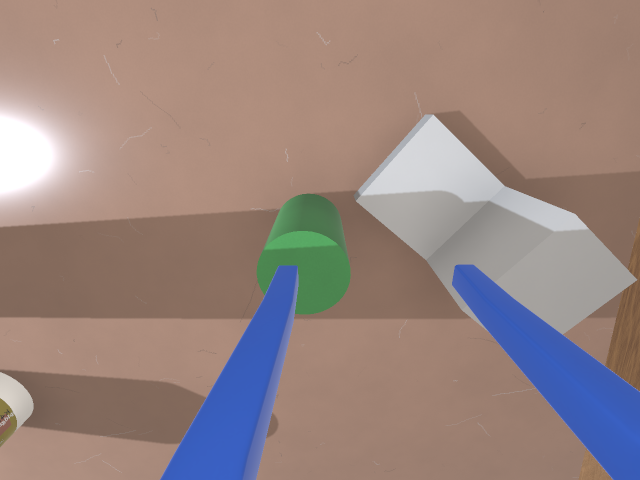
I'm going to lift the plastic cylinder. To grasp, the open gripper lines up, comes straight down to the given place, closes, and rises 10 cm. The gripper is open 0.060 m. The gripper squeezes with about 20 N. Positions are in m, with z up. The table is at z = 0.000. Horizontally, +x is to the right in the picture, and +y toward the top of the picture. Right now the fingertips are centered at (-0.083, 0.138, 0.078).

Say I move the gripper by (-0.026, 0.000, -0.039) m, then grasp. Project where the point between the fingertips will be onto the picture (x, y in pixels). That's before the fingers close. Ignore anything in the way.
(311, 238)

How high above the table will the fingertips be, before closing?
0.039 m

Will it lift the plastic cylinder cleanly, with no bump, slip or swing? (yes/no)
yes

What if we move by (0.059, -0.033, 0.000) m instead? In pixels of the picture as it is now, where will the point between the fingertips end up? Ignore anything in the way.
(508, 344)

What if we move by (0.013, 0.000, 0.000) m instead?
(409, 275)

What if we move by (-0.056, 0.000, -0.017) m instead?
(242, 257)

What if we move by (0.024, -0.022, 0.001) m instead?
(432, 323)

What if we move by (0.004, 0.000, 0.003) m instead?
(386, 278)

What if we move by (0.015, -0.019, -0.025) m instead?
(395, 285)

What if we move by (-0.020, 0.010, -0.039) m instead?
(322, 219)

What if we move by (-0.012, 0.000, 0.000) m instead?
(345, 275)
